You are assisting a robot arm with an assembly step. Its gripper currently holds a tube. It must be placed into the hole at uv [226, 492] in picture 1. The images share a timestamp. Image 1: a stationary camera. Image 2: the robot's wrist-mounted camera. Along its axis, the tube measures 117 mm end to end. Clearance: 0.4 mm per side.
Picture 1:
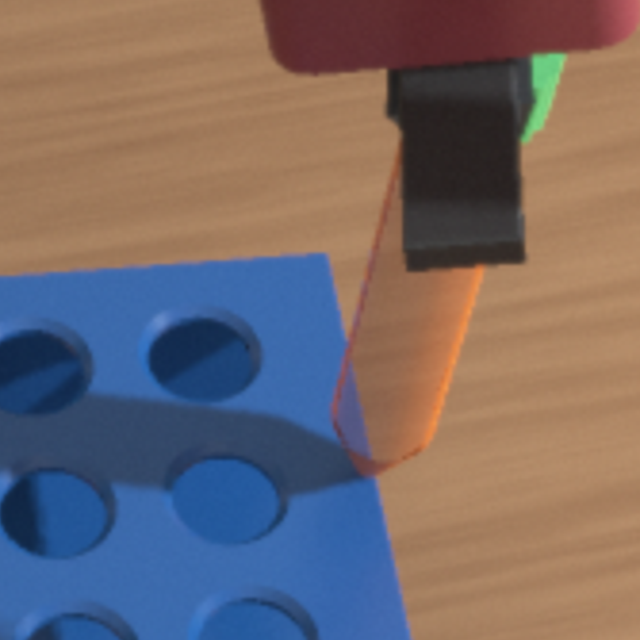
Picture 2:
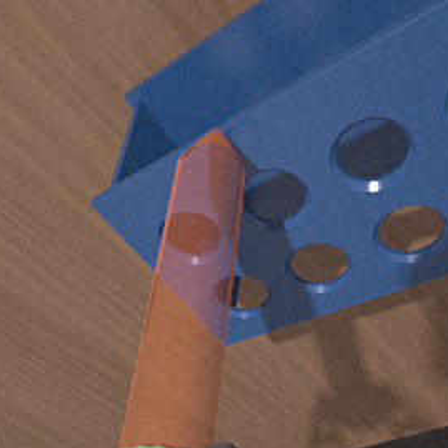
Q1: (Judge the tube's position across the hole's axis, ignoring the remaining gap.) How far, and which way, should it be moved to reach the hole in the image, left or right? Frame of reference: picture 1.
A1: 23.3 mm left

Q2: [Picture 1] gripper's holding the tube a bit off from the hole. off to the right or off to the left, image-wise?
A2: to the right

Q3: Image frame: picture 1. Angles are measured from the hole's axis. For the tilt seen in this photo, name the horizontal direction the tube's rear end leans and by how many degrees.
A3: Right, 2°

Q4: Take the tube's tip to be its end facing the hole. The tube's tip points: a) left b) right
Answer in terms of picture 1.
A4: a

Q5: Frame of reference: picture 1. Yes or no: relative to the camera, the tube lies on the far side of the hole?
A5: Yes

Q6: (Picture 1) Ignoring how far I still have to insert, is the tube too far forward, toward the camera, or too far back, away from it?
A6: It's too far back.

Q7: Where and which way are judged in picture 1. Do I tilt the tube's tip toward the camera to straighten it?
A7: Yes.

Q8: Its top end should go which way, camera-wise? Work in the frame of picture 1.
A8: Away from the camera.
